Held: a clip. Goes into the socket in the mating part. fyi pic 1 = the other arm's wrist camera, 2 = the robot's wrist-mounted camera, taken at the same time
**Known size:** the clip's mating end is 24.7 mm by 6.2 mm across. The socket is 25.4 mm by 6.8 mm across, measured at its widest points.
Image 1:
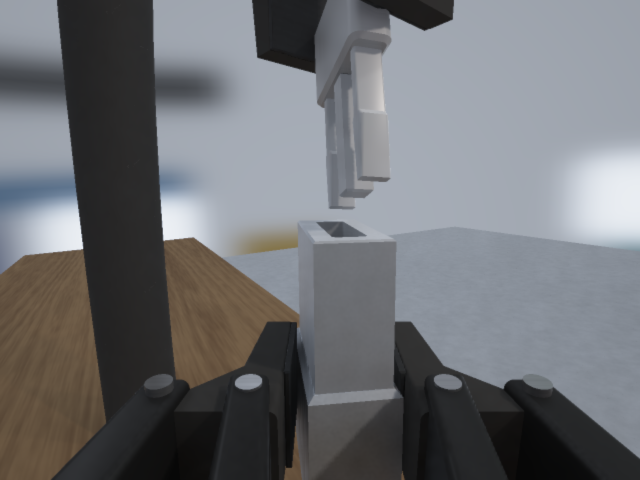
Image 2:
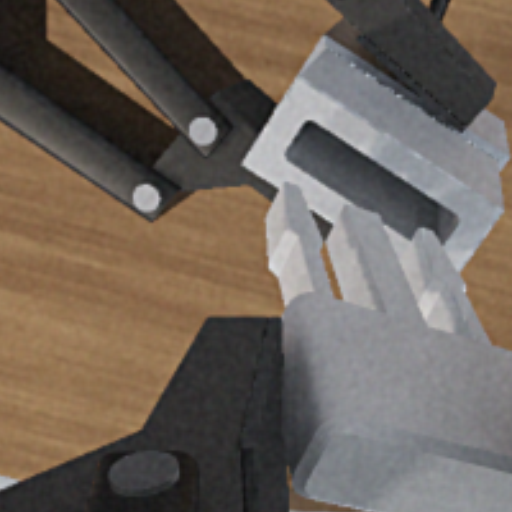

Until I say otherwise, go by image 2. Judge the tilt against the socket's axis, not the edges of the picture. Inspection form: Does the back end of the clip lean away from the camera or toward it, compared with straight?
The back end leans 7° away from the camera.

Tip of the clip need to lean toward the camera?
No

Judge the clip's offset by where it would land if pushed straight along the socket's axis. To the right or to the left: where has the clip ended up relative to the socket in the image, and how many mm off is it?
To the left, 0.9 mm

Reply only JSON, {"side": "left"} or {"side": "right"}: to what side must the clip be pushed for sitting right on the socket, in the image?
{"side": "right"}

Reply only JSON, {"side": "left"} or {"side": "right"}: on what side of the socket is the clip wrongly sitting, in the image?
{"side": "left"}

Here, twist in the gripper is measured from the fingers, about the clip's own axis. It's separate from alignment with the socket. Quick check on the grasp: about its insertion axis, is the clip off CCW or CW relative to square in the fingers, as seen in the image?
CW

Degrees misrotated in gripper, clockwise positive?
+27°

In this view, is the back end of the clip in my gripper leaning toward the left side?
No

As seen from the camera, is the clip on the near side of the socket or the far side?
far

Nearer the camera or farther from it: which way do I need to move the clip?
Nearer the camera.

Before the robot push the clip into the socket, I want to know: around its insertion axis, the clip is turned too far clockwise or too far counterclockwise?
Too far counterclockwise

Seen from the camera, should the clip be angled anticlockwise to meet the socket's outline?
No

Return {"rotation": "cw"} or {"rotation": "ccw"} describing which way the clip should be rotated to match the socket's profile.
{"rotation": "cw"}
